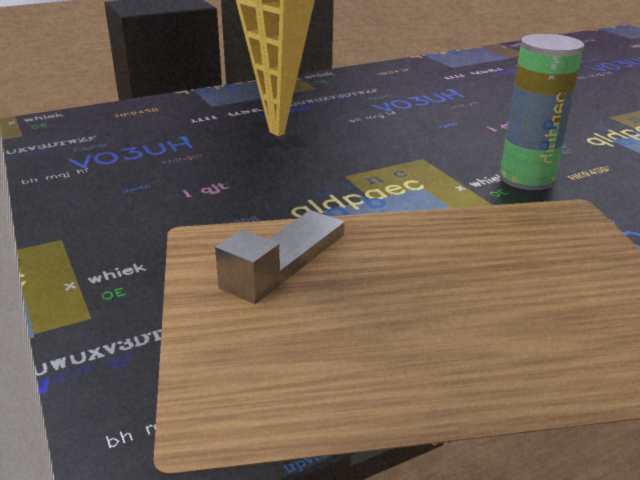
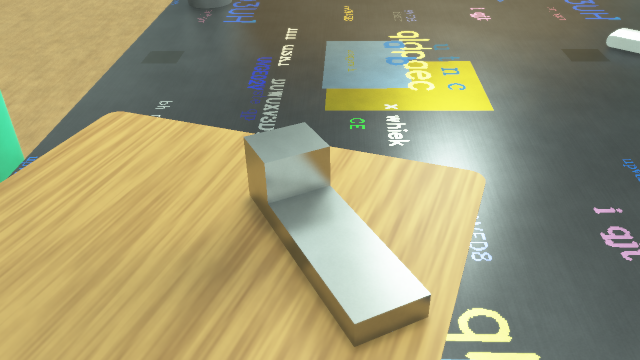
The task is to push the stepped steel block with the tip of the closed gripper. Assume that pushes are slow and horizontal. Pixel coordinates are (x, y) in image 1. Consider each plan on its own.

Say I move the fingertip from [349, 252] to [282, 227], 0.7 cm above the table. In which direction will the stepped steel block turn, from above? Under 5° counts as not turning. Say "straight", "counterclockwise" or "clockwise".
counterclockwise

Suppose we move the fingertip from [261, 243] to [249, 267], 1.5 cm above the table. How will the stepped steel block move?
It slides, and turns counterclockwise by about 5° (seen from above).

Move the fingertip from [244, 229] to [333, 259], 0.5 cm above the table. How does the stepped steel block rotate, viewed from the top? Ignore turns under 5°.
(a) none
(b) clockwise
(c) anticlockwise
b

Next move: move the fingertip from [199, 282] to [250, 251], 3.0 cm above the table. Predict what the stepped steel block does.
It slides along with almost no turn.

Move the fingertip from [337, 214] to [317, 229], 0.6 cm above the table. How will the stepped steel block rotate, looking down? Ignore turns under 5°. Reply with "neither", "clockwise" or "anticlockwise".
neither

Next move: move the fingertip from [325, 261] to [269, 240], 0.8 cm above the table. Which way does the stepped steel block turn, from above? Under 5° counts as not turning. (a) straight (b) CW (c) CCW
c

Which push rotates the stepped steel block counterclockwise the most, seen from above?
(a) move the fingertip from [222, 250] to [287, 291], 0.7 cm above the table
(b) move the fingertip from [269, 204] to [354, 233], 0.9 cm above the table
(a)

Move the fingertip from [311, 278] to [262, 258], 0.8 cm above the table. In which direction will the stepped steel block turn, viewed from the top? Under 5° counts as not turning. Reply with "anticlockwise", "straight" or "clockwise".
clockwise

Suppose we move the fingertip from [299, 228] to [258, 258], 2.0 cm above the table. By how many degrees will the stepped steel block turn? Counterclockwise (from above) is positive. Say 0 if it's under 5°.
0

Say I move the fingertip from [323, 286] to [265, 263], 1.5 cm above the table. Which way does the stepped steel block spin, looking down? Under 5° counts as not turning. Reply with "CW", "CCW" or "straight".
CW

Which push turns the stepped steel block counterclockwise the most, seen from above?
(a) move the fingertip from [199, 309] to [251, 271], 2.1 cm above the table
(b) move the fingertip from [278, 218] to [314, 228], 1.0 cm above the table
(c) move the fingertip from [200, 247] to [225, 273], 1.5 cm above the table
(c)

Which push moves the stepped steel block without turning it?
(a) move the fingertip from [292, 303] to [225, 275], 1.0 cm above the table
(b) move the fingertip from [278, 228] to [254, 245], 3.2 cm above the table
(b)
